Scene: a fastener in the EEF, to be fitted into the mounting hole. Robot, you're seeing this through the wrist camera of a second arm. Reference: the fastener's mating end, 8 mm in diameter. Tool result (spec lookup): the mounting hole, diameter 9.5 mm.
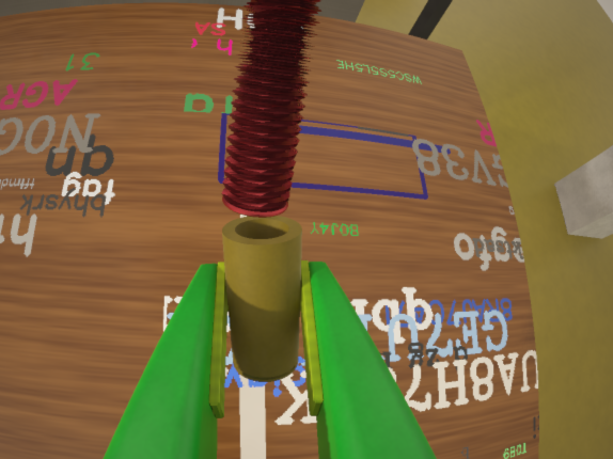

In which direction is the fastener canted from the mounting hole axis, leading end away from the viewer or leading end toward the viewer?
Away
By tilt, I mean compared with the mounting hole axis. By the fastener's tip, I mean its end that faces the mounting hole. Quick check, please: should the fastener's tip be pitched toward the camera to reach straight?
Yes
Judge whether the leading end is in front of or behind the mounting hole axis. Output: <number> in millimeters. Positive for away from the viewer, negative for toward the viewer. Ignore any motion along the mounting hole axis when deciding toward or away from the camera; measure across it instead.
-19
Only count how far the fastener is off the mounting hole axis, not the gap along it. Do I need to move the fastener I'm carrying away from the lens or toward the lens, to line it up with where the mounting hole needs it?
I need to move it away from the lens.
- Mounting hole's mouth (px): [261, 228]
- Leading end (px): [254, 203]
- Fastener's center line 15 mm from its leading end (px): [272, 74]
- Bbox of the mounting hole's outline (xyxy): [234, 218, 289, 239]
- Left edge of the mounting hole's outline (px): [234, 229]
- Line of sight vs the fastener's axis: 66°
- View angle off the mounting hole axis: 68°
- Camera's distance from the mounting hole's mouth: 6.7 cm
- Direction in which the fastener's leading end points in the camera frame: [-0.14, 0.84, 0.52]
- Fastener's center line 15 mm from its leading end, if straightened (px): [251, 72]
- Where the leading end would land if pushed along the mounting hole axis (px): [257, 284]
